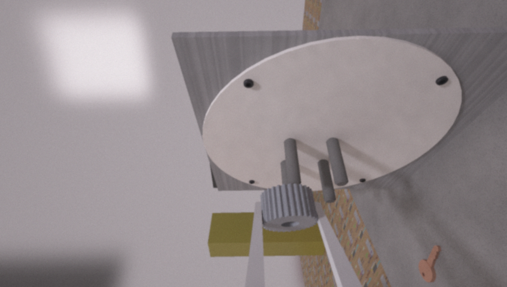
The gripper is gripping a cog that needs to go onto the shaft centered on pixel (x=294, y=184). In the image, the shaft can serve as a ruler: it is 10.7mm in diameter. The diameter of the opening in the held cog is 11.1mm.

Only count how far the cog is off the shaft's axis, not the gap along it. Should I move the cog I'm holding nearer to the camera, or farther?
I should move it farther.
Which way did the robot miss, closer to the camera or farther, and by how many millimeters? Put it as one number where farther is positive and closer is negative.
-29.4 mm
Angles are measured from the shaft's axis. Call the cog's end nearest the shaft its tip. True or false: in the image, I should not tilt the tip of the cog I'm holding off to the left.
True
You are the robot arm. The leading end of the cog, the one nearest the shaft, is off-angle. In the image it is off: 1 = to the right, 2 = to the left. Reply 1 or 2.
2
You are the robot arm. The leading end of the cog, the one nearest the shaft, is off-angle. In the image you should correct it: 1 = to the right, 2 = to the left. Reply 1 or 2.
1
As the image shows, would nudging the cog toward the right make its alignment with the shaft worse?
No
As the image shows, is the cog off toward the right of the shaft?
No
